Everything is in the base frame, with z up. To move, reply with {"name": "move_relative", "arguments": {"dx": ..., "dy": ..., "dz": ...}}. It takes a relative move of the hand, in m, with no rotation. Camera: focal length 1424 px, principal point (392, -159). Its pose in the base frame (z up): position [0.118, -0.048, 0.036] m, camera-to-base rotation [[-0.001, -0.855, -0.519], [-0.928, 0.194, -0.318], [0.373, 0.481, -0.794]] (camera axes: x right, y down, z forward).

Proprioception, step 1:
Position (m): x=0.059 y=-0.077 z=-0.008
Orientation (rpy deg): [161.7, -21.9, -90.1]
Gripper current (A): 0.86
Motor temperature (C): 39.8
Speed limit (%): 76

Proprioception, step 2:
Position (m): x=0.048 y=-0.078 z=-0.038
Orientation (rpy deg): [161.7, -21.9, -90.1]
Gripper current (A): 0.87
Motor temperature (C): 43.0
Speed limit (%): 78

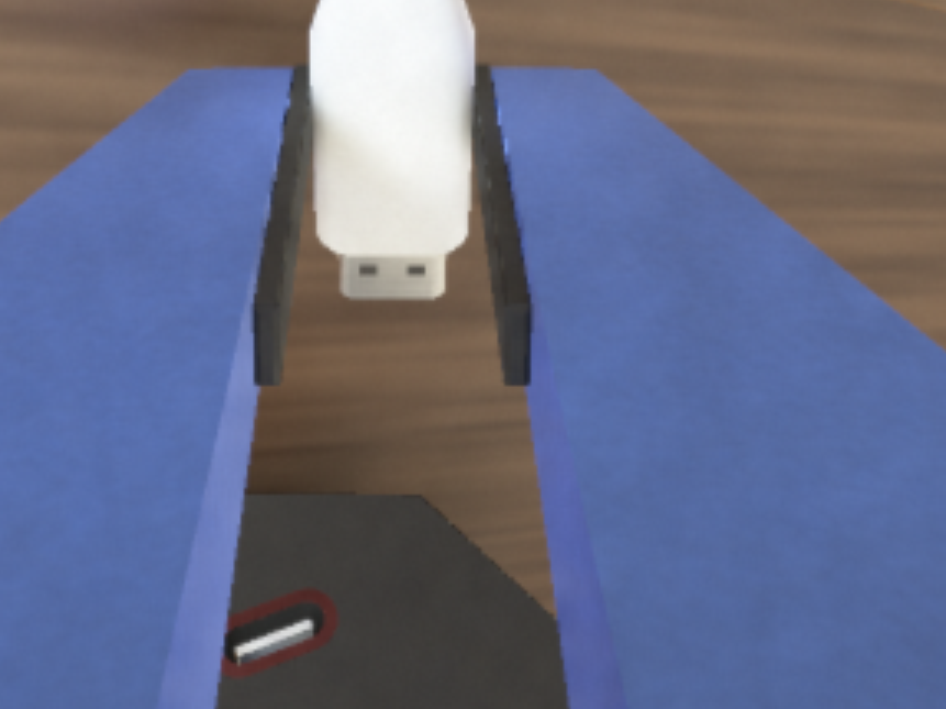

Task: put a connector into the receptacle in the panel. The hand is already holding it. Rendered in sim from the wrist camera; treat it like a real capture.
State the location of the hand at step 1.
x=0.059 y=-0.077 z=-0.008
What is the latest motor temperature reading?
43.0 C
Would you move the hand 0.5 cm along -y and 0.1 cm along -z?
{"name": "move_relative", "arguments": {"dx": 0.000, "dy": -0.005, "dz": -0.001}}
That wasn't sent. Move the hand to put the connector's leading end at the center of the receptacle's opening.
{"name": "move_relative", "arguments": {"dx": -0.032, "dy": 0.013, "dz": 0.005}}
